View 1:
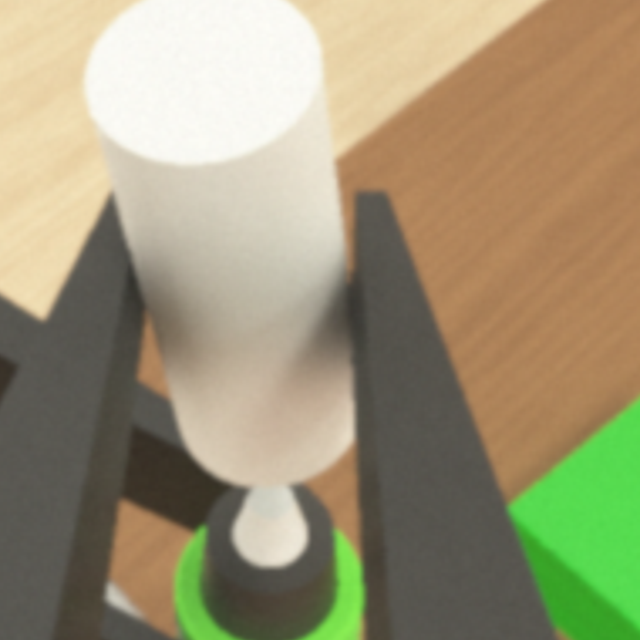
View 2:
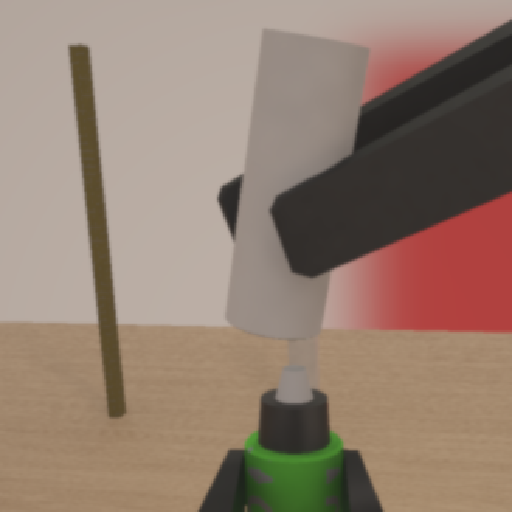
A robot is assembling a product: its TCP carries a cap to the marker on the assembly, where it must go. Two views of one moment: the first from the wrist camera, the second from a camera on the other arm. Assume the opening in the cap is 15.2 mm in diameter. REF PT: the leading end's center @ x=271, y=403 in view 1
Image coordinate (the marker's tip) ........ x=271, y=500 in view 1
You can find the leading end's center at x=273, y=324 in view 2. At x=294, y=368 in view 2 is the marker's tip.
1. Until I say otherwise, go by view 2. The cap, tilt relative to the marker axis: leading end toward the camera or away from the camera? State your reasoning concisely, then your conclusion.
If it were straight, the cap would be seen about 76° from end-on
It's seen about 73° from end-on
Its tail end leans 76 - 73 = 3° toward the camera, so its leading end points away from the camera
Final answer: Away

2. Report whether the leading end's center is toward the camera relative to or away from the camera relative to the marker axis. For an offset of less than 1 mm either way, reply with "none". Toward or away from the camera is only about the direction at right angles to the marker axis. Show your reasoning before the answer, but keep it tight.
View 2: leading end at x=273, y=324, marker at x=294, y=368
View 1: leading end at x=271, y=403, marker at x=271, y=500
Let g be the gap along the axis, d the offset away from view 2's camera, and s the offset to the right in view 2
s ≈ -3.8 mm
In view 2 it looks 7.7 mm out along the axis: 0.96 g + 0.29 d = 7.7
In view 1 it looks -0.2 mm across the axis (right is positive): 0.89 d - 0.47 s = -0.2
Solving: g = 8.7 mm, d = -2.2 mm
Final answer: Toward

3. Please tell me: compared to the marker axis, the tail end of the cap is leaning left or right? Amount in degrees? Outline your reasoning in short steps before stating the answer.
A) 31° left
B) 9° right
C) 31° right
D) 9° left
Leading end at x=273, y=324
30 mm back along its center line: x=299, y=150
If it were straight, that would be at x=272, y=147
The difference has a component of 27.4 px right
At about 6.09 px/mm, that's 27.4 / 6.09 = 4.5 mm
Its tail end leans asin(4.5 / 30) = 9° that way, so its leading end points left
Final answer: B

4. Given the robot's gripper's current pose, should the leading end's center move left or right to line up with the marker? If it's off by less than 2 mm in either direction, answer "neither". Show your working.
Leading end at x=273, y=324, marker at x=294, y=368
Gap along the axis ≈ 8.8 mm
Pushed straight on, it lands at x=273, y=371
Its miss has a component of 21.1 px left
Scale that way ≈ 5.54 px/mm
Offset = 21.1 / 5.54 = 3.8 mm
Final answer: Right
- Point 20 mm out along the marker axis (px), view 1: x=274, y=366
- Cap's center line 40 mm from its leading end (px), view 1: x=215, y=131
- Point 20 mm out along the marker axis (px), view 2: x=294, y=258
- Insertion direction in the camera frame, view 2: [-0.01, 0.95, 0.30]
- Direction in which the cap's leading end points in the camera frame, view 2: [-0.17, 0.93, 0.34]
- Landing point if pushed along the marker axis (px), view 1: x=269, y=459

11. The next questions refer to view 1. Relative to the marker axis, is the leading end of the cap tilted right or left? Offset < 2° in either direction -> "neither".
Right
